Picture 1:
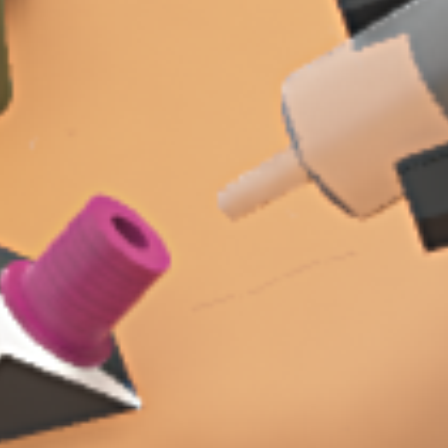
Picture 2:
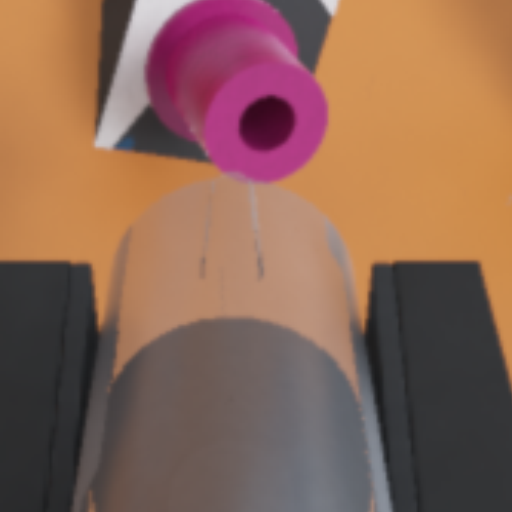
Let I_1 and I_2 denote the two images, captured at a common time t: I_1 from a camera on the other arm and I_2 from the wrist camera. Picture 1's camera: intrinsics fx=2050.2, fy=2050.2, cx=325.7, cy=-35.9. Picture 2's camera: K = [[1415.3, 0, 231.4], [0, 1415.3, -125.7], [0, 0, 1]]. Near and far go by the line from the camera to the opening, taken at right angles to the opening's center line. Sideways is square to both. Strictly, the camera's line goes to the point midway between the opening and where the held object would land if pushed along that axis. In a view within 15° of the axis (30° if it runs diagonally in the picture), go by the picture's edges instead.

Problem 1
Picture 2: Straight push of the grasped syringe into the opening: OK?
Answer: No. Tilt the grasped syringe's tail end 15° right and 10° to the far side, pivoting on its tip. Move the grasped syringe 6.3 mm right and 4.3 mm to the far side. Then guide it straight in.
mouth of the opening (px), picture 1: (130, 232)
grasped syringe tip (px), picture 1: (227, 205)
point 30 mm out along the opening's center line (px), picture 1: (291, 57)
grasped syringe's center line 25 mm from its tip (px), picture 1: (395, 108)
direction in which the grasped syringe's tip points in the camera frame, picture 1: [-0.78, 0.49, 0.38]
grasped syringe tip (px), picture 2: (231, 192)
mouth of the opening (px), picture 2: (267, 123)
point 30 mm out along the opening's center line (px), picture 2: (395, 281)
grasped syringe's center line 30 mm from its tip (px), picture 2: (231, 404)
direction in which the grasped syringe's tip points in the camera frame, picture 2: [0.00, -0.26, 0.97]
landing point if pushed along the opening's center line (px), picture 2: (191, 133)
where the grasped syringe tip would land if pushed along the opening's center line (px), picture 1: (160, 278)

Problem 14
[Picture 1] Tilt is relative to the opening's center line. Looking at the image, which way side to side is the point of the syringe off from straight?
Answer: Left
